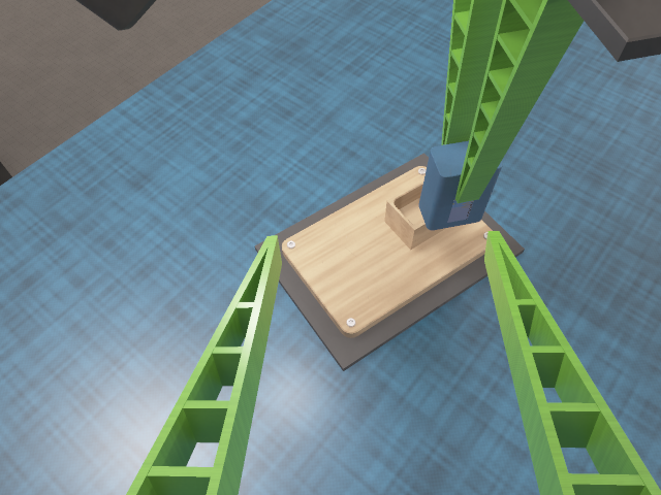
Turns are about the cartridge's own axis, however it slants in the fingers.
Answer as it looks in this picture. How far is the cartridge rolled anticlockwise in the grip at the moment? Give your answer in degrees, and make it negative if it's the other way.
-1
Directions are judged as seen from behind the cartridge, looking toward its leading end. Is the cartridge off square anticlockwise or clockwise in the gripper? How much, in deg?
Clockwise, 1°
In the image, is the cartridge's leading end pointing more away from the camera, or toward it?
Away
